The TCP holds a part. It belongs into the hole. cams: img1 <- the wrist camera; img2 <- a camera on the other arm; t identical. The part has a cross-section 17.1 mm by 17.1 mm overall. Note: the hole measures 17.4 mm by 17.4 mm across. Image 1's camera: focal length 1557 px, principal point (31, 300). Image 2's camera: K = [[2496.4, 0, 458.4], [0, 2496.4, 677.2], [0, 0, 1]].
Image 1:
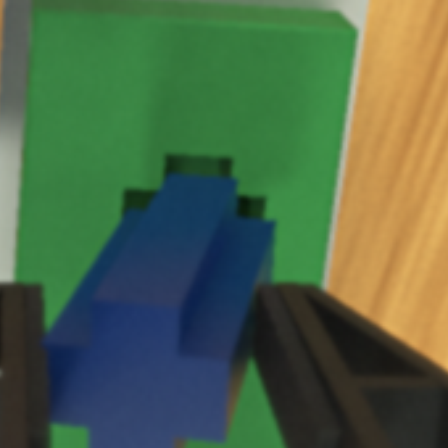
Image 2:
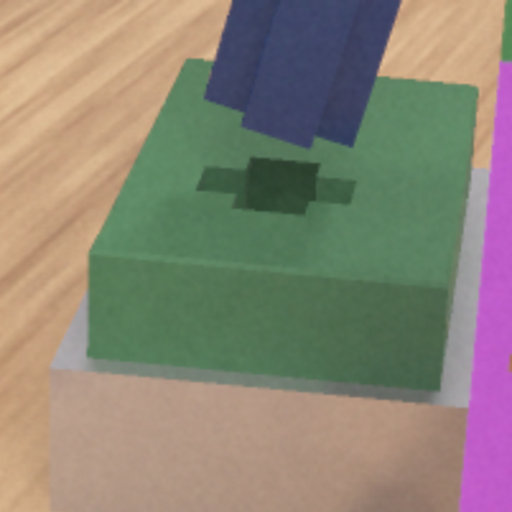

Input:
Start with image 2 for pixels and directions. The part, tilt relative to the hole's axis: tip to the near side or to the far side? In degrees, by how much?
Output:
2° to the far side
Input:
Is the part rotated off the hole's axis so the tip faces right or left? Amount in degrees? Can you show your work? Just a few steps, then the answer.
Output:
Tip at (280, 112)
10 mm back along its center line: (306, 28)
If it were straight, that would be at (284, 23)
The difference has a component of 22.7 px right
At about 9.19 px/mm, that's 22.7 / 9.19 = 2.5 mm
Its rear end leans asin(2.5 / 10) = 14° that way, so its tip points left
Answer: 14° left
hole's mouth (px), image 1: (192, 224)
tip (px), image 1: (199, 247)
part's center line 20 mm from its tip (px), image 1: (173, 304)
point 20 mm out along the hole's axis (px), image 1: (211, 281)
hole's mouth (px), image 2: (277, 185)
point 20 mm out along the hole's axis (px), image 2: (284, 9)
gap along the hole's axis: 8.5 mm
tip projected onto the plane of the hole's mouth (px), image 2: (277, 185)
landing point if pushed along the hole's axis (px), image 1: (192, 224)
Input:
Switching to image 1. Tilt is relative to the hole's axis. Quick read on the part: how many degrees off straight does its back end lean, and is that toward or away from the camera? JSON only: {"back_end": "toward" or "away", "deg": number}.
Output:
{"back_end": "toward", "deg": 6}
